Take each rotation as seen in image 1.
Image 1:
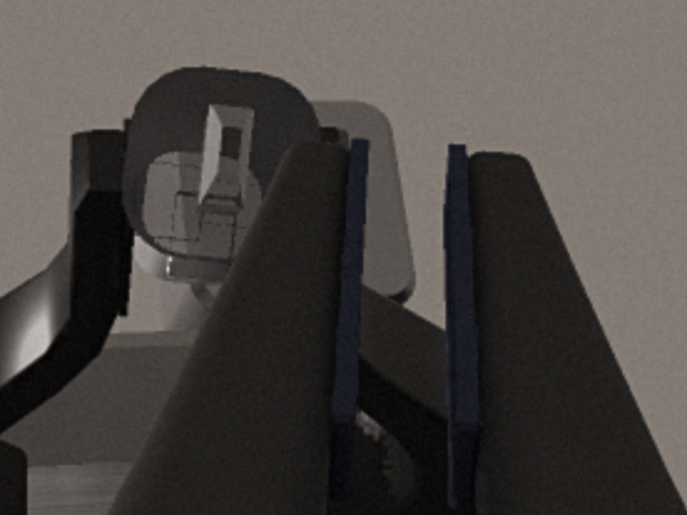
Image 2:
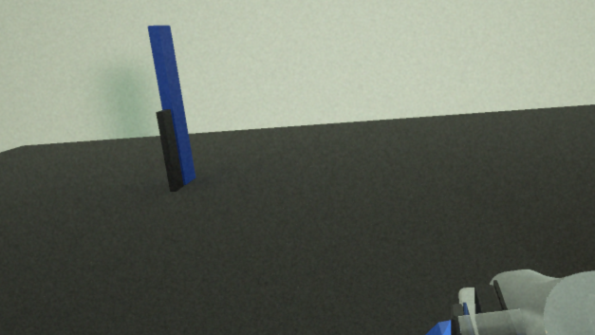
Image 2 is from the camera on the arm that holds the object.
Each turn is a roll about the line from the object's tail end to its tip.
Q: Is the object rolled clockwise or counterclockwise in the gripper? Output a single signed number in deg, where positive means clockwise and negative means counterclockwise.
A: +7.5
